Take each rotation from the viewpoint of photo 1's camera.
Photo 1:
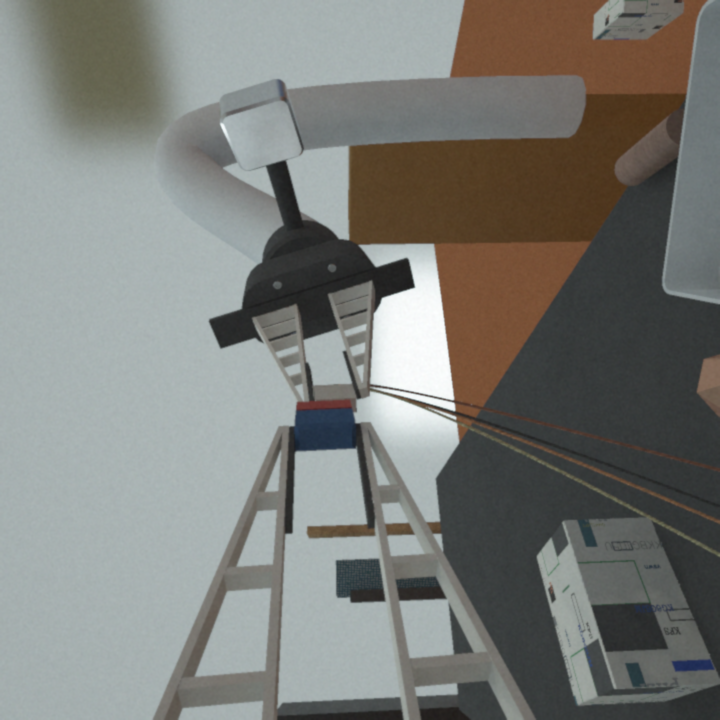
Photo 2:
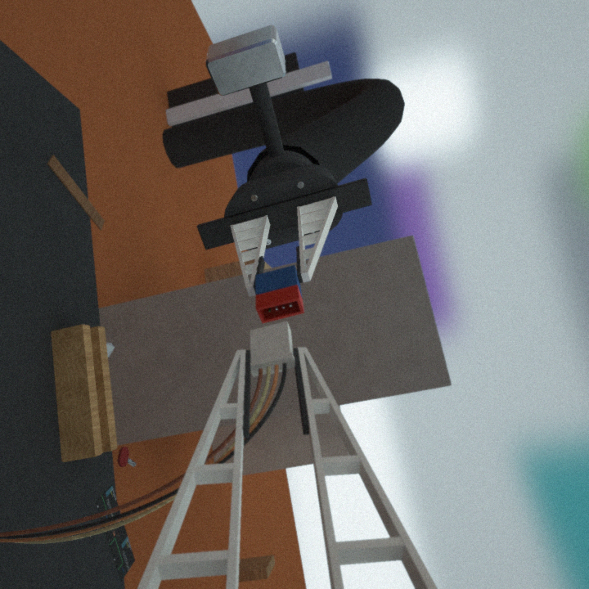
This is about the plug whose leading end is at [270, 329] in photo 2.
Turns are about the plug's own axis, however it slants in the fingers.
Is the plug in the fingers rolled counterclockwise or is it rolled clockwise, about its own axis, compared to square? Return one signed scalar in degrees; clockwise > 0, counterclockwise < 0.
16
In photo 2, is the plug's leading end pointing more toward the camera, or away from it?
Away
